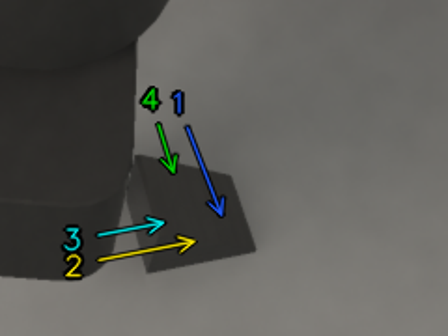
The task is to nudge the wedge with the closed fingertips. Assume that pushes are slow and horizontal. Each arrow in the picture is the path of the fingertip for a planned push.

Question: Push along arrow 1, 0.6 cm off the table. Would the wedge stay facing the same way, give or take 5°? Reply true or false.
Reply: false
